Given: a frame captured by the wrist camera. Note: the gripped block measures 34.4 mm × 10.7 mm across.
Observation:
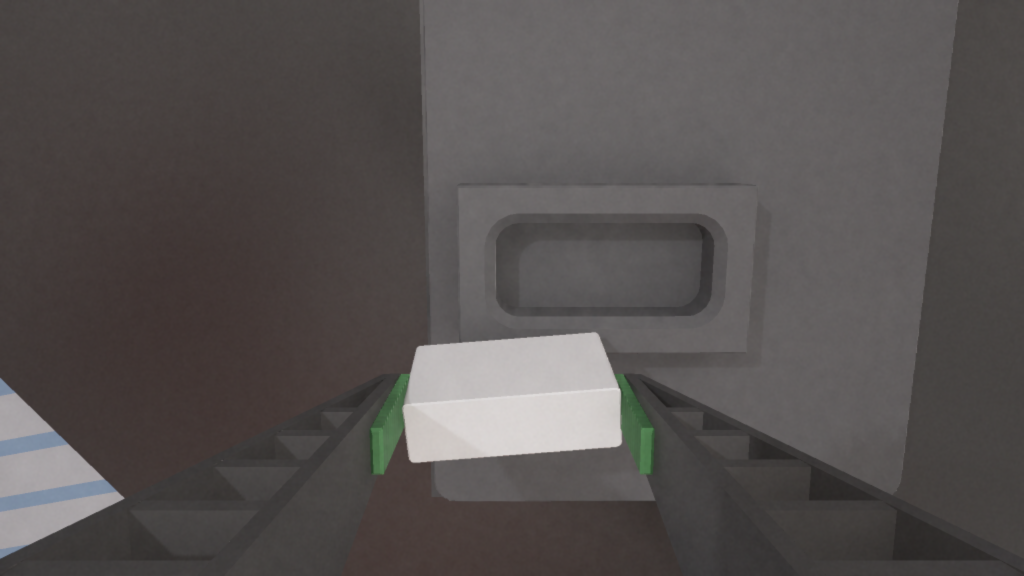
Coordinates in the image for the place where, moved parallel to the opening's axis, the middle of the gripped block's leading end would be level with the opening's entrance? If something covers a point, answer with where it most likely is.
(509, 359)

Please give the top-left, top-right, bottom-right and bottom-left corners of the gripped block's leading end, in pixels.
(415, 345), (598, 331), (600, 382), (422, 396)

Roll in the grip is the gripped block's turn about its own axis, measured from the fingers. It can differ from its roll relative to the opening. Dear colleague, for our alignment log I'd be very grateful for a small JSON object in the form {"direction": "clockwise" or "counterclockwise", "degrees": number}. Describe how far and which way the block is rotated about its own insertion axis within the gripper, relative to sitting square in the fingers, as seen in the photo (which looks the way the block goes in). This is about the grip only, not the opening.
{"direction": "counterclockwise", "degrees": 4.0}

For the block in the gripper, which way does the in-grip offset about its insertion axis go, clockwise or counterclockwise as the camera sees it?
counterclockwise

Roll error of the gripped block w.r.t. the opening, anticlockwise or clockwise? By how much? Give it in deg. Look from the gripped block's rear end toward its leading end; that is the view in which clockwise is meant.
Anticlockwise, 4.2°

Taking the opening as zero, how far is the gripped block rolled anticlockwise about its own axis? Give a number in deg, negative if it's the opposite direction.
4.2

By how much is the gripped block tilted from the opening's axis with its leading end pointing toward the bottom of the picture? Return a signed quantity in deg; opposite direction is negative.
-7.9

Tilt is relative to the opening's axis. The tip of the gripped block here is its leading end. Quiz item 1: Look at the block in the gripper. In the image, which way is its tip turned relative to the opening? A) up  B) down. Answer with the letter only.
A

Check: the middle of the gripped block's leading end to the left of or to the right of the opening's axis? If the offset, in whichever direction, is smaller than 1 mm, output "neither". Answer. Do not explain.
Left

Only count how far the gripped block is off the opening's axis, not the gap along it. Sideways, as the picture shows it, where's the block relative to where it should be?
Too far left

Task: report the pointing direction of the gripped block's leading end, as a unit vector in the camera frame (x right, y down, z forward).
[-0.03, -0.33, 0.94]

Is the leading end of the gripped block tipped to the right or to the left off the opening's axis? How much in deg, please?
Left, 1.5°

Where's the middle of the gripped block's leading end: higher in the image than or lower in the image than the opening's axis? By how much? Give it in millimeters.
Lower, 17.3 mm

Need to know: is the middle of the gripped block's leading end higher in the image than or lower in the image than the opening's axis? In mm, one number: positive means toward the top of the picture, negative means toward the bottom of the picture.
-17.3

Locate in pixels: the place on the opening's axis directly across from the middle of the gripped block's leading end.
(608, 275)

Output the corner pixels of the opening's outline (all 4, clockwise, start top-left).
(494, 224), (718, 224), (713, 318), (495, 318)

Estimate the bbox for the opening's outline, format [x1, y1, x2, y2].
[494, 224, 718, 318]

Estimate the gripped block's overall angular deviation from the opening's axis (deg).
8.1°
